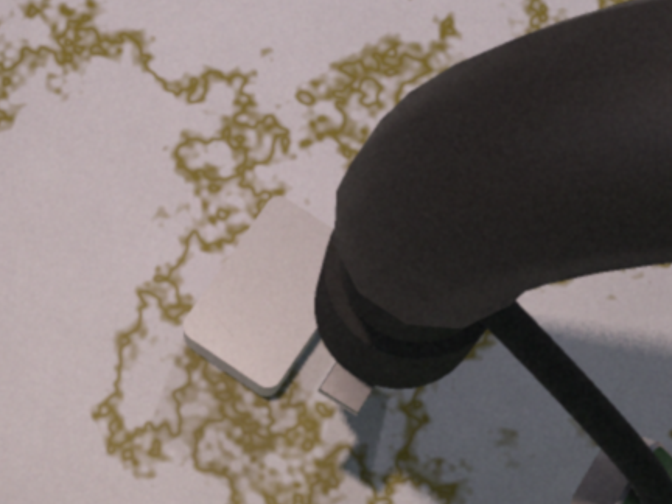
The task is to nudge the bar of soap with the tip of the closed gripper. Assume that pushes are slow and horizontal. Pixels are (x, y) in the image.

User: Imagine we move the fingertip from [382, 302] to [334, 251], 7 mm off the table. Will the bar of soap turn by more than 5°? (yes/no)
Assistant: yes
